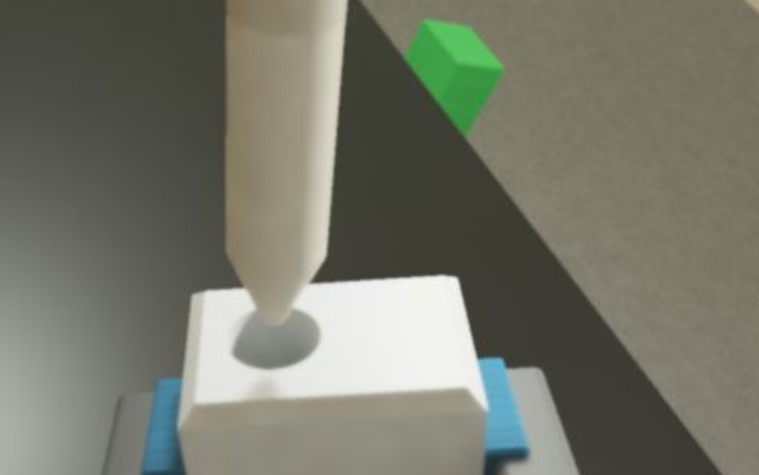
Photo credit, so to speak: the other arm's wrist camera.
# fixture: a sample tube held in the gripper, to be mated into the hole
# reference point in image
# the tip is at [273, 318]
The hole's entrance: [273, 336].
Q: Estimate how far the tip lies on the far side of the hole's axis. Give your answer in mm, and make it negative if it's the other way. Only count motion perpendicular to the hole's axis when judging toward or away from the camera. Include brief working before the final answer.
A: Tip at [273, 318], hole at [273, 336]
Gap along the axis ≈ 5.2 mm
Pushed straight in, it lands at [276, 350]
Its miss has a component of 13.7 px towards the camera
Scale that way ≈ 5.42 px/mm
Offset = 13.7 / 5.42 = 2.5 mm
=> -2.5
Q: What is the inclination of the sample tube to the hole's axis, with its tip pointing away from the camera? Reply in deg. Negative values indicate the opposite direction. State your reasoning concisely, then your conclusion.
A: If it were straight, the sample tube would be seen about 49° from end-on
It's seen about 51° from end-on
Its rear end leans 51 - 49 = 2° away from the camera, so its tip points towards the camera
=> -2
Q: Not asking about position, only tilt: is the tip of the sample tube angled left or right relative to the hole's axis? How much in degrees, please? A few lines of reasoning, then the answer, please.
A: Tip at [273, 318]
30 mm back along its center line: [283, 88]
If it were straight, that would be at [248, 93]
The difference has a component of 34.7 px right
At about 9.88 px/mm, that's 34.7 / 9.88 = 3.5 mm
Its rear end leans asin(3.5 / 30) = 7° that way, so its tip points left
=> 7 deg left
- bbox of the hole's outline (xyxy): [225, 305, 321, 370]
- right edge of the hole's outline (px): [321, 331]
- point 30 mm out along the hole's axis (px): [251, 126]
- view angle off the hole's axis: 48 deg
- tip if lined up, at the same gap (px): [270, 305]
